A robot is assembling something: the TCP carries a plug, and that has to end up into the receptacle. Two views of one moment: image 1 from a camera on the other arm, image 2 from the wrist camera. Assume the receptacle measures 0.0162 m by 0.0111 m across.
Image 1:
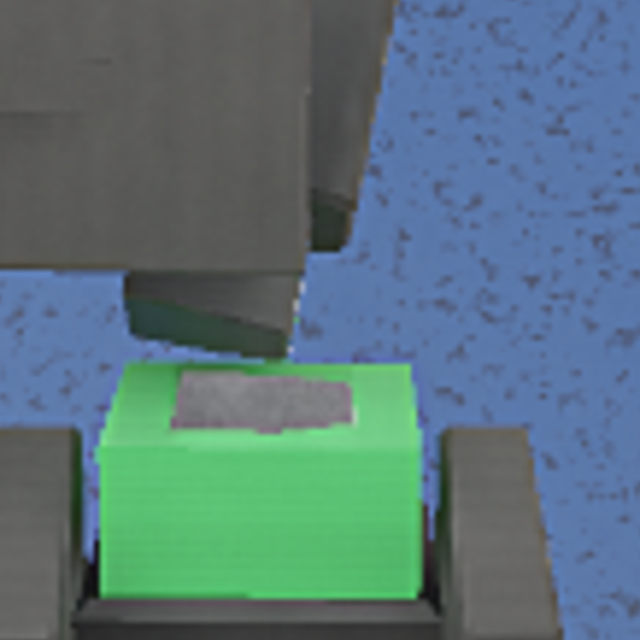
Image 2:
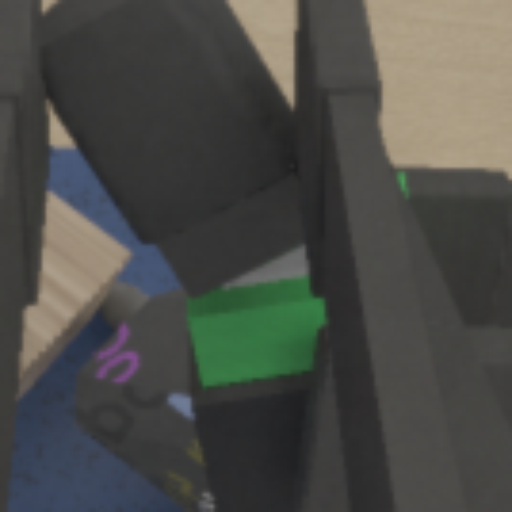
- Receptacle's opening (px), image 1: (264, 402)
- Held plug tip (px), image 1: (206, 333)
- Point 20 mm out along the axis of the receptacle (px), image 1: (266, 80)
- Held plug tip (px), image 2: (261, 243)
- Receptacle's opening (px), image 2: (299, 242)
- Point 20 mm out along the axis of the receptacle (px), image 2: (270, 81)
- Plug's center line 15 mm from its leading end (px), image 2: (186, 124)
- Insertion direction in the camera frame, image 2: [0.15, 0.85, 0.50]
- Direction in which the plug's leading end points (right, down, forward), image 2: [0.49, 0.82, 0.30]
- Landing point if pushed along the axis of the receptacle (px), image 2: (267, 270)
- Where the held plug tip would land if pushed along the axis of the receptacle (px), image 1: (206, 389)
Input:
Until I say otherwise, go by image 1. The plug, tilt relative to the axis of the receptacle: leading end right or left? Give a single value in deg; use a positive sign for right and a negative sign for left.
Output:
-11
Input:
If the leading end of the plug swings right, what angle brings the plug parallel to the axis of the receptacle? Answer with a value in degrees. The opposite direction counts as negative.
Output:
11
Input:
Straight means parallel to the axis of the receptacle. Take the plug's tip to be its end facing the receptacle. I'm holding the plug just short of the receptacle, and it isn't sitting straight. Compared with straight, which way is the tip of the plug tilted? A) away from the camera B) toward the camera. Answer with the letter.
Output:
B
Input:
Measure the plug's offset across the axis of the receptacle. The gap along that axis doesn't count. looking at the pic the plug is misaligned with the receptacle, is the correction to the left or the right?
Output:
to the right
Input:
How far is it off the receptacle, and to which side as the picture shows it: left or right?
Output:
3.6 mm to the left
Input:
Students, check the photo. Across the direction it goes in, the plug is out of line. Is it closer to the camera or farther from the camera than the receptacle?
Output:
Farther
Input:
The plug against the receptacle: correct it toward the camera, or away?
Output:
toward the camera
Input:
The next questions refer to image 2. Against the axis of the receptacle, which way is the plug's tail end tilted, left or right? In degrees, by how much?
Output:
20° left
